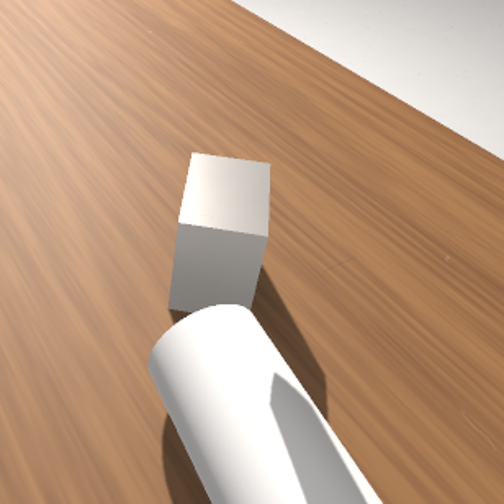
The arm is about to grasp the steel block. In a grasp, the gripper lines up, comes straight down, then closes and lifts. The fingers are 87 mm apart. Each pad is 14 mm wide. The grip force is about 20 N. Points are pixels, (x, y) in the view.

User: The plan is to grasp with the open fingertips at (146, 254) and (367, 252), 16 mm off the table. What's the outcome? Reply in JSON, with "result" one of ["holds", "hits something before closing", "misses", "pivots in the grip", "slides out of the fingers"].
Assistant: {"result": "holds"}
